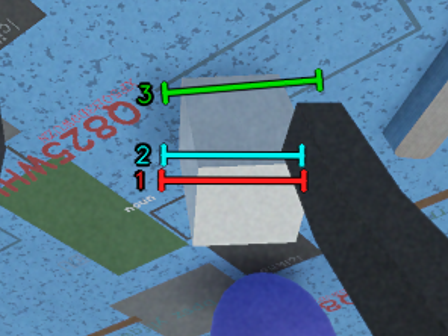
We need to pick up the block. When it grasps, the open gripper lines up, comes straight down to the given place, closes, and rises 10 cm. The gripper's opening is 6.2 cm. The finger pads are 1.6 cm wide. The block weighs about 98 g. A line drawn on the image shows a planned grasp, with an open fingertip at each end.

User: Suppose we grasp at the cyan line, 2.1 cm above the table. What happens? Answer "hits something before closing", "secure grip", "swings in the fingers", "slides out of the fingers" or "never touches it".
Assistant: secure grip
